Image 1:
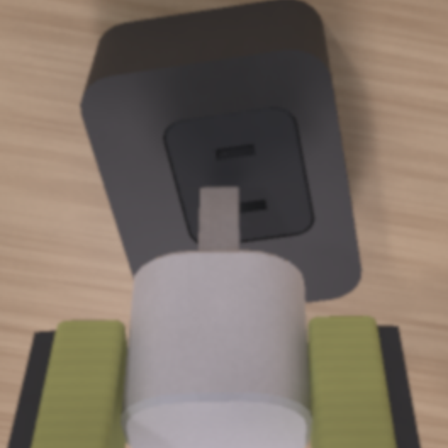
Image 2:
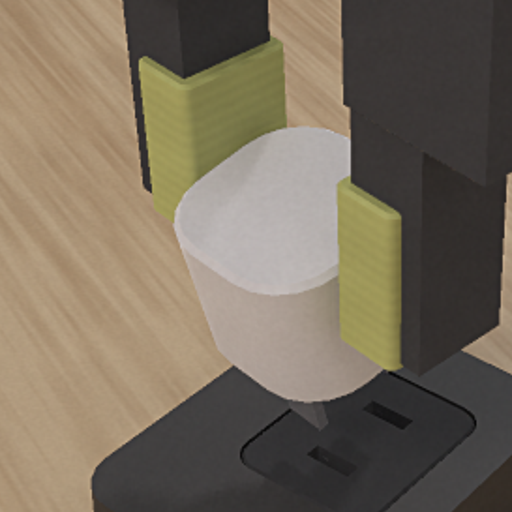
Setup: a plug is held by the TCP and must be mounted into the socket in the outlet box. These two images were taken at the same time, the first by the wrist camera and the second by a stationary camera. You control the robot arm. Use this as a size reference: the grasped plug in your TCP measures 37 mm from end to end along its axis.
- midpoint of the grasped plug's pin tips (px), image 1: (220,209)
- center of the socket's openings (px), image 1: (240,180)
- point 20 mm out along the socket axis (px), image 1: (239,262)
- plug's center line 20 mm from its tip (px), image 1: (219,320)
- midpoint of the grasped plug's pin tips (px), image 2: (342,389)
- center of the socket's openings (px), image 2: (360,437)
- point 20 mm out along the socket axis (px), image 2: (364,325)
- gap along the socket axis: 7.1 mm
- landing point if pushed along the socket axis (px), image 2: (341,427)
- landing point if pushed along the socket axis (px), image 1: (221,182)
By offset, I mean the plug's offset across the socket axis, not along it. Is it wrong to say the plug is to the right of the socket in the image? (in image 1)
Yes
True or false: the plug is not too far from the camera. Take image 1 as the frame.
False
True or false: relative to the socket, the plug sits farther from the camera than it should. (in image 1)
True
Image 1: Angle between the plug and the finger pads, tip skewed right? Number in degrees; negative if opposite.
0
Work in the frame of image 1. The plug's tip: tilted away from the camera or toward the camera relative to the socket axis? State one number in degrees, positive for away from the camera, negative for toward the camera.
-16
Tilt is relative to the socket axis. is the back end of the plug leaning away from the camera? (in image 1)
yes
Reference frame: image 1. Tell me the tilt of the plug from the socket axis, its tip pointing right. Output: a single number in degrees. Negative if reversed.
-1
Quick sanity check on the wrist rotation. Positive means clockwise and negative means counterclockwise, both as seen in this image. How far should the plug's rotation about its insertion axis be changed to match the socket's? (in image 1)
-9°
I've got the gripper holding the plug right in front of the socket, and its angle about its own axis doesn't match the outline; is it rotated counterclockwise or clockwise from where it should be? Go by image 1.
It's rotated 9° clockwise from where it should be.
